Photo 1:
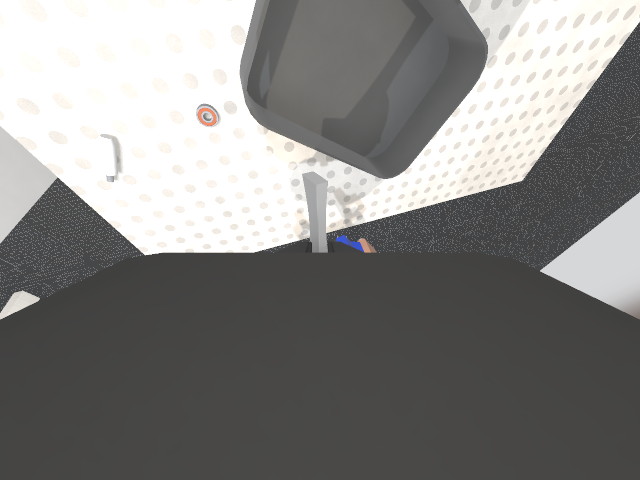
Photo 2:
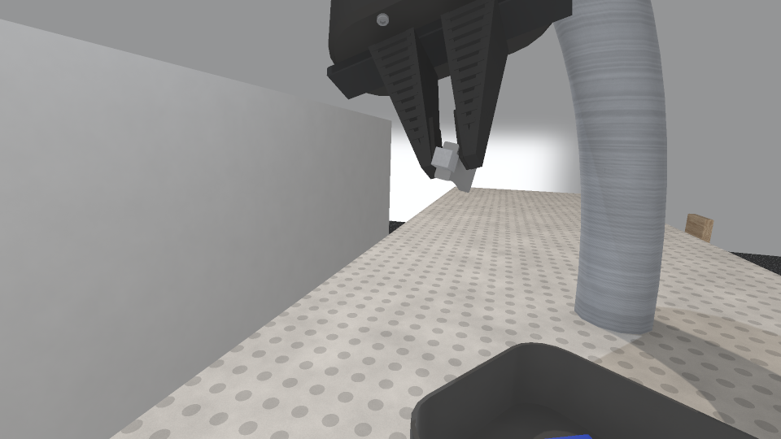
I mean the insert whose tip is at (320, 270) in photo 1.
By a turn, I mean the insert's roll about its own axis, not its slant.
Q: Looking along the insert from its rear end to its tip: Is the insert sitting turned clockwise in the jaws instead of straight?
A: No
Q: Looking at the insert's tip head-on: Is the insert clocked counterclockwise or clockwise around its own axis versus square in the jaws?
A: Clockwise
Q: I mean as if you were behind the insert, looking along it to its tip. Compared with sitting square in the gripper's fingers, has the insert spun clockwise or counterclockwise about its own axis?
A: Counterclockwise
